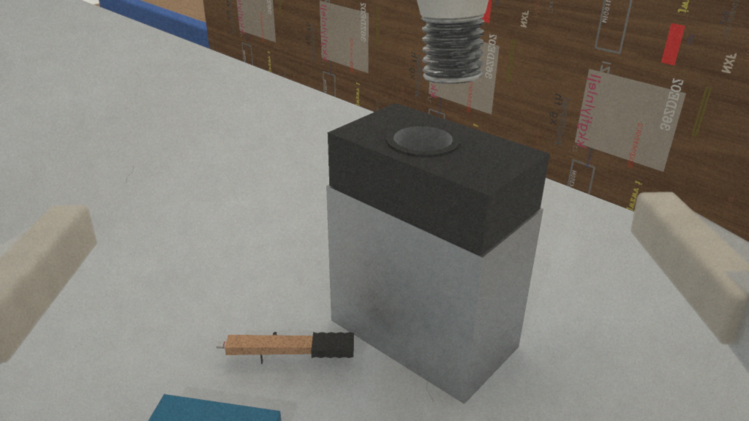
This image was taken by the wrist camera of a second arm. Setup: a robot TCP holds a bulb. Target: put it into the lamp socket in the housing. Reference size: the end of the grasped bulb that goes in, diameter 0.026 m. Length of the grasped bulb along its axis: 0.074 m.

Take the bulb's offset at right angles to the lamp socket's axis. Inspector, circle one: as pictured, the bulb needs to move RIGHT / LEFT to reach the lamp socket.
Left

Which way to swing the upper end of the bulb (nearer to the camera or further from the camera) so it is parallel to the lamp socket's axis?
nearer

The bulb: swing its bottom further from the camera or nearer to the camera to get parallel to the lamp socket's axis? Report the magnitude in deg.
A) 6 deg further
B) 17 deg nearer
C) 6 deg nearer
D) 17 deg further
A

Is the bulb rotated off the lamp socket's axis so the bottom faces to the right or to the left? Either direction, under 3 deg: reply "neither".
right

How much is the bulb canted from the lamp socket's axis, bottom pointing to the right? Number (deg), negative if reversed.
4

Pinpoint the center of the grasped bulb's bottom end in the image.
x=452, y=76

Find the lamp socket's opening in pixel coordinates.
x=423, y=138

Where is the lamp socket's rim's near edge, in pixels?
x=421, y=150

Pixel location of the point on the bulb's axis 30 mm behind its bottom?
x=452, y=3

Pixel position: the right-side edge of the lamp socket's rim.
x=452, y=139

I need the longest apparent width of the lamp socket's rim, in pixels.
59 px

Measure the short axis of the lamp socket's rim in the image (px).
25 px

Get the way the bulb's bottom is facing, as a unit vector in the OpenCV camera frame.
[0.05, 0.90, 0.43]

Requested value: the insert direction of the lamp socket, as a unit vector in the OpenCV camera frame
[-0.01, 0.85, 0.52]

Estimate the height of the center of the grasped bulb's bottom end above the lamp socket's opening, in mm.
30.4 mm

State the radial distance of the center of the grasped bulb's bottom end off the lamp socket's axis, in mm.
11.5 mm
